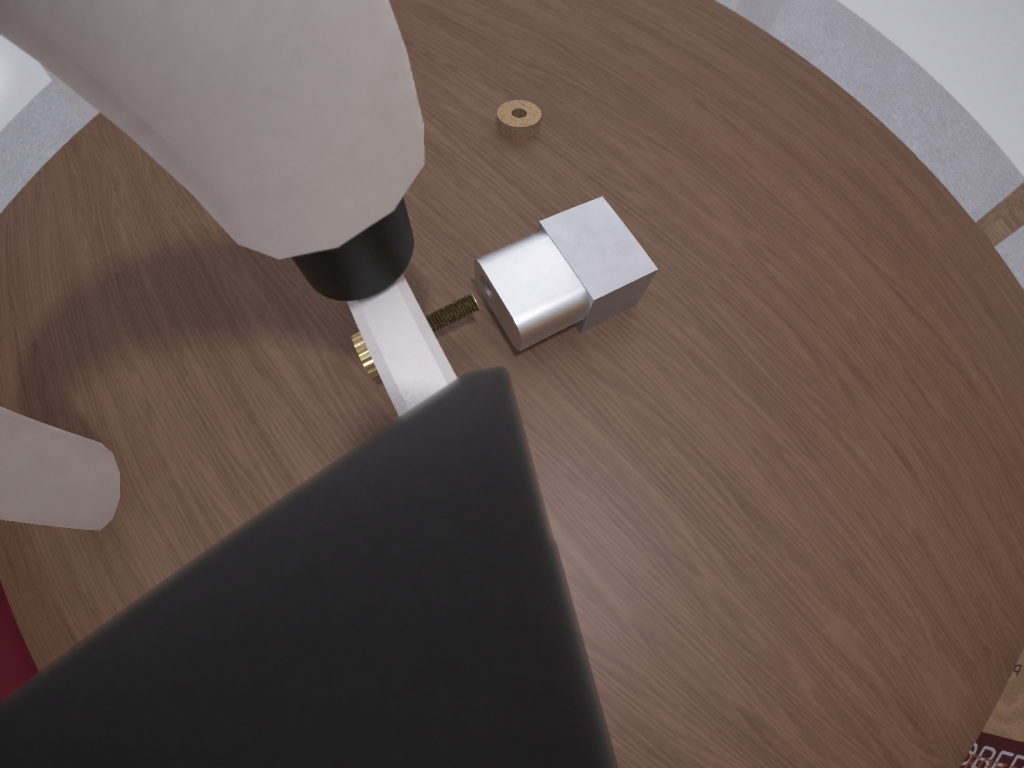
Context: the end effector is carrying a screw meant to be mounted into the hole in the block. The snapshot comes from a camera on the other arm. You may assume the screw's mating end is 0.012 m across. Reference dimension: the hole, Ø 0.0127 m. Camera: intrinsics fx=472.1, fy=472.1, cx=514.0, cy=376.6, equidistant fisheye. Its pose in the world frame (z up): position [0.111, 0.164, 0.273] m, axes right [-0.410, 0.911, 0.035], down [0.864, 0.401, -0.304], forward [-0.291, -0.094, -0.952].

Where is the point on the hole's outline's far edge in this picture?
(484, 287)

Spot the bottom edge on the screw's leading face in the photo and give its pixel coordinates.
(479, 310)

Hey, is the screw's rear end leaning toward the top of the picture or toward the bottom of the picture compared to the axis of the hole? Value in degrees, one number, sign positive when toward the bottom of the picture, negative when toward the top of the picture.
0

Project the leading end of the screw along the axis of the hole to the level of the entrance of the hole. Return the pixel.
(490, 294)

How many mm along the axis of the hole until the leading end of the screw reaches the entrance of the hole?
9.8 mm

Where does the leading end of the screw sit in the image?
(475, 301)

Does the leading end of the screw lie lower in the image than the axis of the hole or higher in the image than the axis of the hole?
lower

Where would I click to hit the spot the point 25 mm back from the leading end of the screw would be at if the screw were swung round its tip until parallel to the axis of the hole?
(436, 320)

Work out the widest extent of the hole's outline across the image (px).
22

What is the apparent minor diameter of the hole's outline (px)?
5

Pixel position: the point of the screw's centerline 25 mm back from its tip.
(436, 320)

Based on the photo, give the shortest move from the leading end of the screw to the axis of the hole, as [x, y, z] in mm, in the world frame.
[-2.6, -3.5, 2.9]

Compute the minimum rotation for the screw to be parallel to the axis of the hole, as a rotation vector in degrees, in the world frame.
[0, 0, 0]

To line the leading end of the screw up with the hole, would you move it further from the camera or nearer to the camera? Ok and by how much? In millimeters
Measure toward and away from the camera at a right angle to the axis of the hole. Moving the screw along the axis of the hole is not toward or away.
Can't tell exactly from this view: somewhere between 5.0 mm nearer and 7.0 mm further. A closer look or another angle would help.

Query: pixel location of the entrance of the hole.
(486, 286)
